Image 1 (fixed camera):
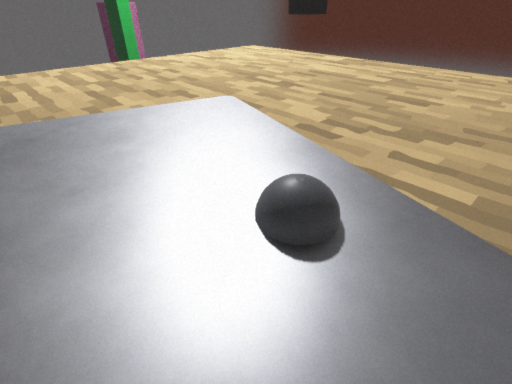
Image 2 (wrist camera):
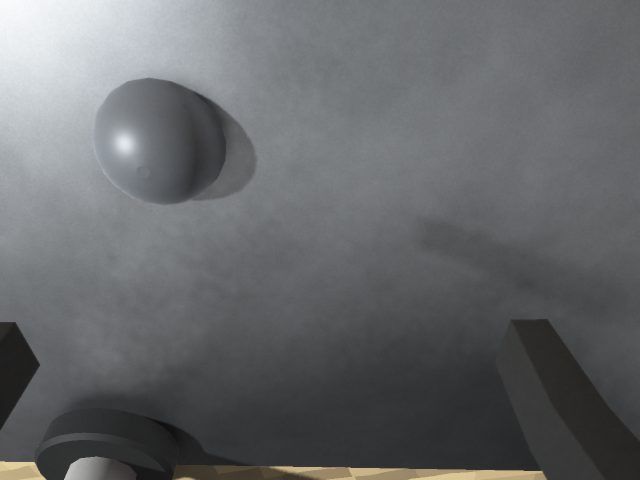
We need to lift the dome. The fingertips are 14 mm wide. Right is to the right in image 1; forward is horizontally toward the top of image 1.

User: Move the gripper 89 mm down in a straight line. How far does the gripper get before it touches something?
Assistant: About 80 mm
